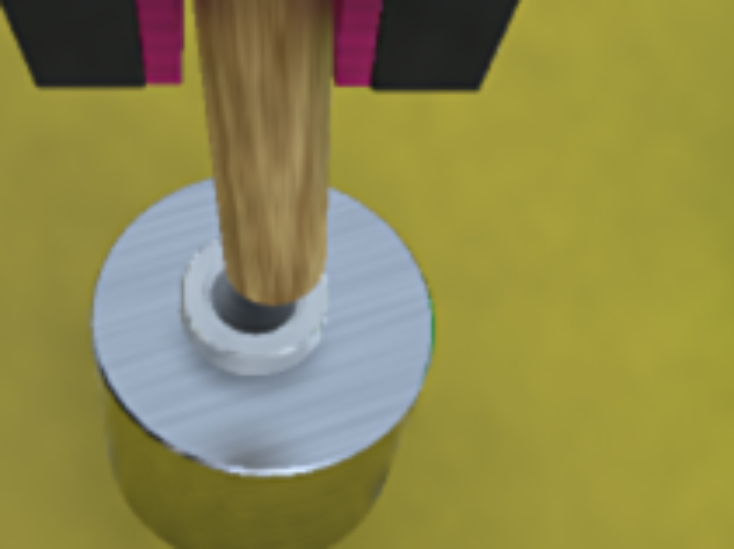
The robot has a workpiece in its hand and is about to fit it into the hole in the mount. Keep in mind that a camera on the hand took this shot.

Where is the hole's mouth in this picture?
(254, 291)
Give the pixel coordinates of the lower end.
(274, 259)
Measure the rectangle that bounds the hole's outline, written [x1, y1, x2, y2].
[210, 254, 298, 330]
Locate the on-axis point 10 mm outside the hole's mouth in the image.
(259, 244)
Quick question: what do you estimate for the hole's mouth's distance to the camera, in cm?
14.9 cm
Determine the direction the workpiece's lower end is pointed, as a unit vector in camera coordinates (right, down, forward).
[0.03, 0.34, 0.94]
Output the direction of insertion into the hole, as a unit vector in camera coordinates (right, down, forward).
[-0.05, 0.38, 0.92]
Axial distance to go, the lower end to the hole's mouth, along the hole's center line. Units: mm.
23.6 mm
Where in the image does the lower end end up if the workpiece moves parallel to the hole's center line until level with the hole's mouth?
(261, 371)
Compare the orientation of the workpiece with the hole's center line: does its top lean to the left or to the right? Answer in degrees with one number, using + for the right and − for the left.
-5
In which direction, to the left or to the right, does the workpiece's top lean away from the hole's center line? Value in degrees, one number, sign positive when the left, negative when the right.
5
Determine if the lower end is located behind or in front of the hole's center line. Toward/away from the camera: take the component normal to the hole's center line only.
in front
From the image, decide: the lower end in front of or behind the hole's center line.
in front
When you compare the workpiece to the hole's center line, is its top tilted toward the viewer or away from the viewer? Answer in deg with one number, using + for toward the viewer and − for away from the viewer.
3
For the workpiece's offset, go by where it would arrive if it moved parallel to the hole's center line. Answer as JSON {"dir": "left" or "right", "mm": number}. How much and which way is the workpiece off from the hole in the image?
{"dir": "right", "mm": 1.8}
